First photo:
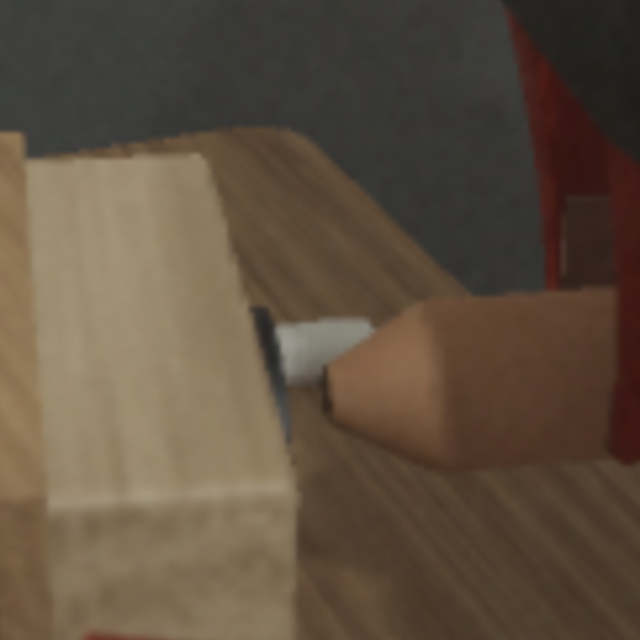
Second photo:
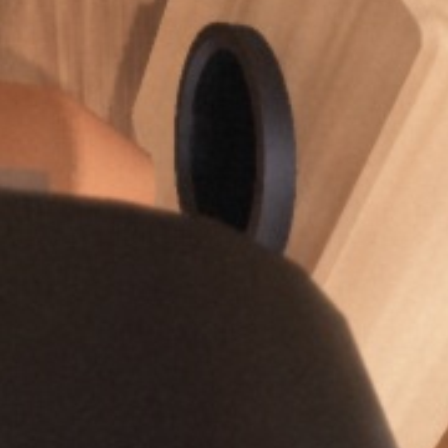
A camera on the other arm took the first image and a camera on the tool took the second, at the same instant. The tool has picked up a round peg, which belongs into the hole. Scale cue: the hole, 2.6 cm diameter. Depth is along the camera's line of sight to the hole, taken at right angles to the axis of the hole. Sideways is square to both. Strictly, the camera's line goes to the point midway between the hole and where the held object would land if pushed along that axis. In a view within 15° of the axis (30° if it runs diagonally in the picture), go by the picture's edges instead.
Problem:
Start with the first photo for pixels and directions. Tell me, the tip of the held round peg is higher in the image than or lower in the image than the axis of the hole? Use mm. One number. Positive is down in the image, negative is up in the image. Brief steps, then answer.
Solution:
Tip at [326, 394], hole at [272, 438]
Gap along the axis ≈ 8.1 mm
Pushed straight in, it lands at [264, 398]
Its miss has a component of 40.2 px up in the image
Scale that way ≈ 7.96 px/mm
Offset = 40.2 / 7.96 = 5.1 mm
Answer: -5.1

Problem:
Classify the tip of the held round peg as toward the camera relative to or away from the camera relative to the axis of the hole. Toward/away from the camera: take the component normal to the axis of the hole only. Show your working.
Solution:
The first photo: tip at [326, 394], hole at [272, 438]
The second photo: tip at [147, 182], hole at [213, 145]
Let g be the gap along the axis, d the offset away from the first photo's camera, and s the offset downward in the first photo
s ≈ -5.1 mm
In the first photo it looks 7.4 mm out along the axis: 0.99 g - 0.13 d = 7.4
In the second photo it looks 8.9 mm out along the axis: 0.93 g + 0.36 d + 0.06 s = 8.9
Solving: g = 8.1 mm, d = 4.7 mm
Answer: Away
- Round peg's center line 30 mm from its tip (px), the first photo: [550, 377]
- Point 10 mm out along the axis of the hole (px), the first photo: [350, 433]
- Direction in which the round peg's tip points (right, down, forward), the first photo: [-0.98, 0.06, -0.17]
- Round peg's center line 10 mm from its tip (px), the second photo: [77, 175]
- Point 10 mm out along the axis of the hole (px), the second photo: [143, 136]
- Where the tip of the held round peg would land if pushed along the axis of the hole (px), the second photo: [203, 188]
